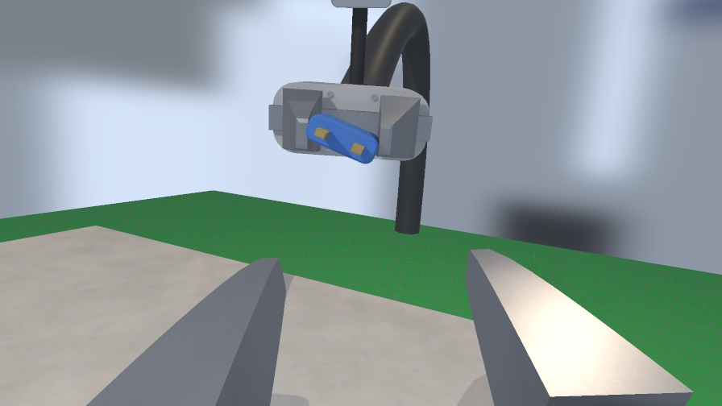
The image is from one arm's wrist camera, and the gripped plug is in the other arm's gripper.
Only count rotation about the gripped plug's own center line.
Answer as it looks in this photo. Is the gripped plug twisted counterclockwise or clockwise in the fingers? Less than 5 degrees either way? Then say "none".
Clockwise
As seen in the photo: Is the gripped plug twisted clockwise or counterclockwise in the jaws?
Clockwise
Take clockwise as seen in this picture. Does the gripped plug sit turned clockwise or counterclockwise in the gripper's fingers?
Clockwise
